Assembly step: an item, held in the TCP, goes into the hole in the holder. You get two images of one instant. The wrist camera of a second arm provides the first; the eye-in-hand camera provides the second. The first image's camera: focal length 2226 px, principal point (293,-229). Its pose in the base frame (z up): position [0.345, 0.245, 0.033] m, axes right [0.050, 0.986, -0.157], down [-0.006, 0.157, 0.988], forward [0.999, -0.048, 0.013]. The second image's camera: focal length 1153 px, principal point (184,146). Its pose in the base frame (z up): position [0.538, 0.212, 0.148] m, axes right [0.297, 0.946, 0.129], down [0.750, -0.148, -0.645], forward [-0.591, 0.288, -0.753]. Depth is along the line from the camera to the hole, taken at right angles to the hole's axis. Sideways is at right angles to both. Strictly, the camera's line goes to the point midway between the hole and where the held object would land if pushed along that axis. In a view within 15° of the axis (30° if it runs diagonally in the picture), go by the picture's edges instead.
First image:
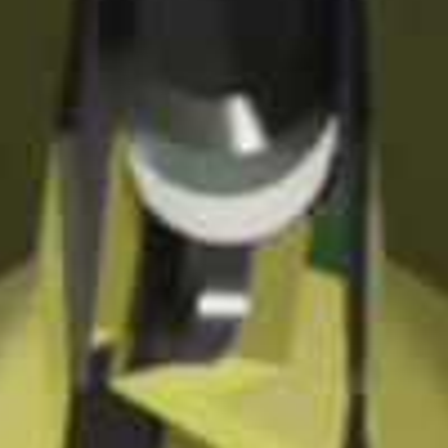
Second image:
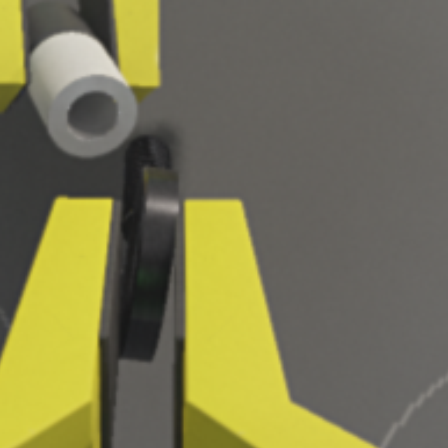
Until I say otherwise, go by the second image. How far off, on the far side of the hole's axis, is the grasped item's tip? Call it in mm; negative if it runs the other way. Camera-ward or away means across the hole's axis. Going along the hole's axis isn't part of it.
2
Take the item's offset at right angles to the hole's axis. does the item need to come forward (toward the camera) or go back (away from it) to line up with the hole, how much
forward, 2 mm
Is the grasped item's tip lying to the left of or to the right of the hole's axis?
Right
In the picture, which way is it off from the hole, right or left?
right
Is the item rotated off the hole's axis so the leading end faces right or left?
Right
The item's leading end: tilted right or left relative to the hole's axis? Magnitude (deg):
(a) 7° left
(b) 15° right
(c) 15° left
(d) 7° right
b
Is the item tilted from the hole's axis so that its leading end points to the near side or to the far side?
Far side
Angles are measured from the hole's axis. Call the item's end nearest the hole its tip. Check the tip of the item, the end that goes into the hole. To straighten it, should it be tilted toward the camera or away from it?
Toward the camera
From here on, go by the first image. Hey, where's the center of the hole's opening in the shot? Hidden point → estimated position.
(229,138)
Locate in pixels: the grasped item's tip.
(299,171)
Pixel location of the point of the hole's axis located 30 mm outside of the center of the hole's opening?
(236,233)
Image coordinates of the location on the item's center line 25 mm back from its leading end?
(175,233)
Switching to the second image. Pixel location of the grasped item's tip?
(147,153)
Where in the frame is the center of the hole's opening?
(93,116)
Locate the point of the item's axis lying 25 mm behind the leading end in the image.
(145,288)
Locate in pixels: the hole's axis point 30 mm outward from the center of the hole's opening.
(179,264)
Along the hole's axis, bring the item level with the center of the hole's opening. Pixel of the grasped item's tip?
(124,116)
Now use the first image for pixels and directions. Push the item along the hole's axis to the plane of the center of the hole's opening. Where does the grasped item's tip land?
(301,138)
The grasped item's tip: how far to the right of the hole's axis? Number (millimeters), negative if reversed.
4
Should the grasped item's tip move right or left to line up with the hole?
Left
